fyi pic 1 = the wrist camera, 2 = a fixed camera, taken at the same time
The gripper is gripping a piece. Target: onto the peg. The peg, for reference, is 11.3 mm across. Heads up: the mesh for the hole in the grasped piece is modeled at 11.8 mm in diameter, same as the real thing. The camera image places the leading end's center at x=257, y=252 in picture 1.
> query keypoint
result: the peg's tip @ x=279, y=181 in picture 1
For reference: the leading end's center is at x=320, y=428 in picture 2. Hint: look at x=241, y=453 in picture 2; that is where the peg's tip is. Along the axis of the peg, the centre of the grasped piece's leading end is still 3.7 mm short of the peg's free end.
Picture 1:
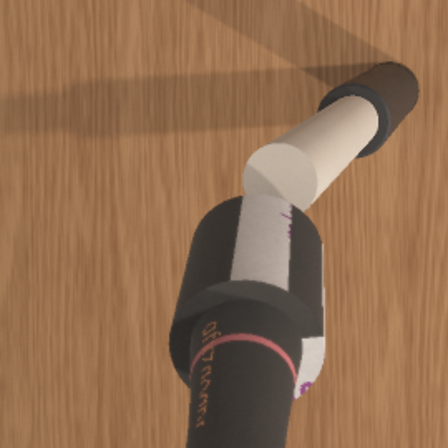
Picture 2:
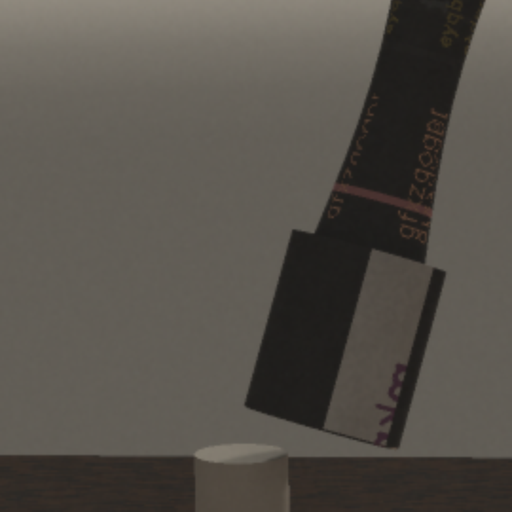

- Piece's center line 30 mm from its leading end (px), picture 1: x=241, y=391
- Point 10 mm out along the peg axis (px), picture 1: x=263, y=195
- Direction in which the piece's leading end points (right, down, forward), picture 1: [0.04, -0.32, 0.95]
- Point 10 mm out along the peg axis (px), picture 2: x=239, y=371
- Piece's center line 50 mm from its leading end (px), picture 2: x=429, y=27
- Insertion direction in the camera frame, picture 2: [0.03, 1.00, 0.07]
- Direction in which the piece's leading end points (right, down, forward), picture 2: [-0.27, 0.96, -0.07]
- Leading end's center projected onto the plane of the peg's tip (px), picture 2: x=321, y=458
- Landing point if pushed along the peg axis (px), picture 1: x=263, y=246
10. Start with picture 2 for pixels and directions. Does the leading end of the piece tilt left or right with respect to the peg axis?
Left
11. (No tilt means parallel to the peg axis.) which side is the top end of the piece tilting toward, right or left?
right
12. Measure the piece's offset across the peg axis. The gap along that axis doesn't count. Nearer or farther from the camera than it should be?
nearer
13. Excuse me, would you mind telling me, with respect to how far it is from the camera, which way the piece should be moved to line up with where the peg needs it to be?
Farther from the camera
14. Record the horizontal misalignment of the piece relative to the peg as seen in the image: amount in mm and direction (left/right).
10 mm right
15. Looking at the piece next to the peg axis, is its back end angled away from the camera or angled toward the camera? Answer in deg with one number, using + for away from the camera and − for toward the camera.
10
